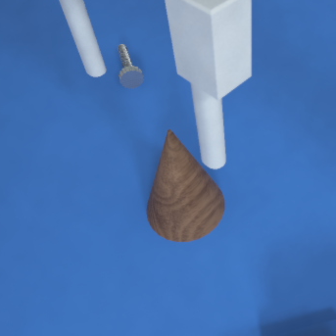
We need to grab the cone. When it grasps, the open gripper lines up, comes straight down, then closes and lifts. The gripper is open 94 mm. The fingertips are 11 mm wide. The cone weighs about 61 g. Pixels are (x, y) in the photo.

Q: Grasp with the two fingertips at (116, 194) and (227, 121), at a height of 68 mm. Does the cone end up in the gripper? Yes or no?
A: Yes
